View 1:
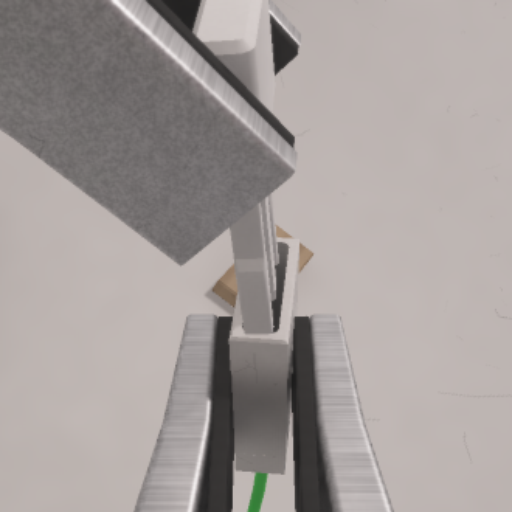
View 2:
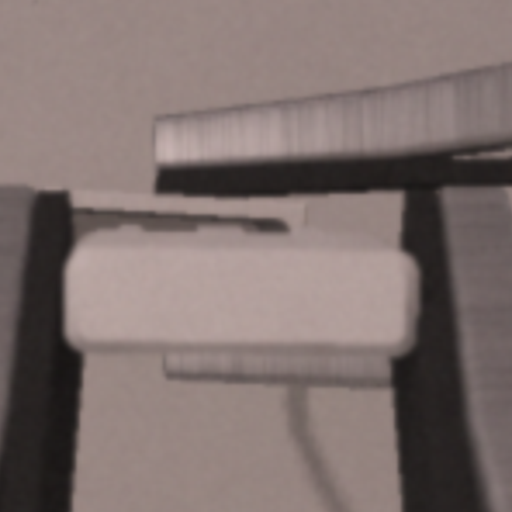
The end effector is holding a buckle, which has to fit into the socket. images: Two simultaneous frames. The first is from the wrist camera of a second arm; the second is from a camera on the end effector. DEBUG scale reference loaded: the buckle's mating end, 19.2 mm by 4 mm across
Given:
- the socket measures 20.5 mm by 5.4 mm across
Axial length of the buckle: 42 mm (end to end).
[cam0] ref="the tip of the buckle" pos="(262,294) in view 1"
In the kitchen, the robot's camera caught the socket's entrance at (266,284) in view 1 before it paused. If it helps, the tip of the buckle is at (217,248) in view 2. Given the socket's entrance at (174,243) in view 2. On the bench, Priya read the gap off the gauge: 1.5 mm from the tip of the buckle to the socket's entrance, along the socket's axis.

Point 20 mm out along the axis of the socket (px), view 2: (189,242)
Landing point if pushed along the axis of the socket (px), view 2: (216,248)
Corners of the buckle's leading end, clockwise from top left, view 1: (252,258), (278,257), (272,333), (244,334)
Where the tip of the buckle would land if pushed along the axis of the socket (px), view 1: (262,301)
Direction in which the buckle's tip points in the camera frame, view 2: [-0.05, -0.09, 0.99]
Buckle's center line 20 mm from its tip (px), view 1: (248,174)
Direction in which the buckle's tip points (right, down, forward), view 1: [0.09, 0.70, 0.71]
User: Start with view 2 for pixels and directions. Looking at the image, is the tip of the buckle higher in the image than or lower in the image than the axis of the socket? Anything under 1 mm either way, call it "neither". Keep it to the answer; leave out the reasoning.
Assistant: neither
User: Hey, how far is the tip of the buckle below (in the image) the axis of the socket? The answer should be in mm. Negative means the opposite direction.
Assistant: 0
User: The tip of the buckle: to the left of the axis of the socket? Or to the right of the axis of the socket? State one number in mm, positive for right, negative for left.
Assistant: 4
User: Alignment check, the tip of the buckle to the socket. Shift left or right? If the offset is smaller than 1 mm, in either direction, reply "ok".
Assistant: Left
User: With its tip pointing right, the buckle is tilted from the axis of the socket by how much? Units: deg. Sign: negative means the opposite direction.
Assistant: 2.4
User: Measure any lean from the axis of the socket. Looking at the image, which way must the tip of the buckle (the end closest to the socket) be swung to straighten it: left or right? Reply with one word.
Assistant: left
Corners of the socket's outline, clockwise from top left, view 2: (60,206), (291,219), (288,279), (56,267)
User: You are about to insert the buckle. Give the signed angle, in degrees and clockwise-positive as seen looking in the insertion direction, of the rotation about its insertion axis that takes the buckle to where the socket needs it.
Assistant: +2.4°
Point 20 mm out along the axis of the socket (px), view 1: (266,171)
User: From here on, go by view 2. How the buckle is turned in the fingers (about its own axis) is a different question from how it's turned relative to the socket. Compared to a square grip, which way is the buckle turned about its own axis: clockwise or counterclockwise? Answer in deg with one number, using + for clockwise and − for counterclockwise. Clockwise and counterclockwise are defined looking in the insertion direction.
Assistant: 0.9
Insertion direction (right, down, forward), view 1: [0.00, 0.67, 0.74]
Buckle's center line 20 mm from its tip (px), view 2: (228,270)
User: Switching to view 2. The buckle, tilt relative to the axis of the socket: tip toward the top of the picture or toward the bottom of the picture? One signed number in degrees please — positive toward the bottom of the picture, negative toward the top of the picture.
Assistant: -4.9
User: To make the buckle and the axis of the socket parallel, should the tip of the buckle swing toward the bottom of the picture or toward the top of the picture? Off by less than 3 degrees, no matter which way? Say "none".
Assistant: Down
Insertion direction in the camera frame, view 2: [-0.10, 0.00, 1.00]
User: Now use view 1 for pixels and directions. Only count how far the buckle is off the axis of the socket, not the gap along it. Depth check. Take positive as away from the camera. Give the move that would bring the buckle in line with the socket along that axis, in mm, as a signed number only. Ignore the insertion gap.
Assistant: +4
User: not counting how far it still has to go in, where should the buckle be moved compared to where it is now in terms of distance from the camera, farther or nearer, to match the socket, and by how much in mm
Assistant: farther, 4 mm
